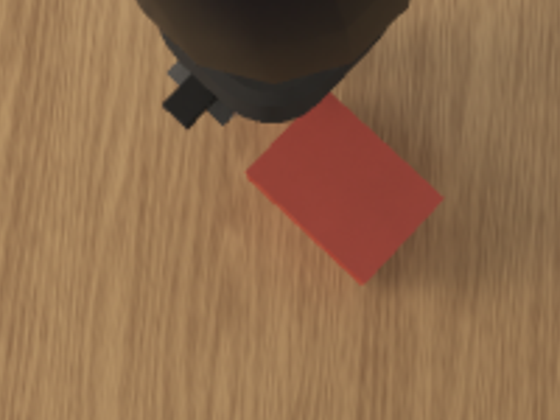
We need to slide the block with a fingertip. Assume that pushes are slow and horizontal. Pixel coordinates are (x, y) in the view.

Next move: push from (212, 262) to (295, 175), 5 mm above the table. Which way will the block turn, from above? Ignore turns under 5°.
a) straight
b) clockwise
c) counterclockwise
b
